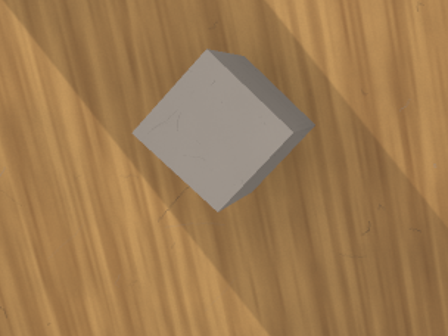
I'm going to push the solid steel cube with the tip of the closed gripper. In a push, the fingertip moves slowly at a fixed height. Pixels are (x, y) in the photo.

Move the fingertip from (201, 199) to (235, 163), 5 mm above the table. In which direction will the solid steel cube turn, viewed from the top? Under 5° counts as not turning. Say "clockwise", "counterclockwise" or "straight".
counterclockwise
